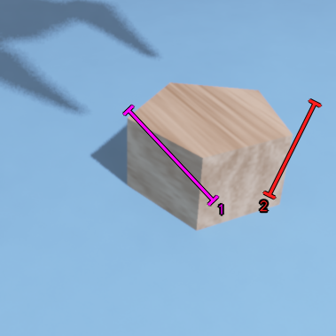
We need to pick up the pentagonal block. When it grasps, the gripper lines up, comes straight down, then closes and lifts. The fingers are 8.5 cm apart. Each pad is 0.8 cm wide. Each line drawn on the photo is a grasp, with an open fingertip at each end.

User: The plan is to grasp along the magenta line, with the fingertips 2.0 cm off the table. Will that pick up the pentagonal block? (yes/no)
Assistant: yes
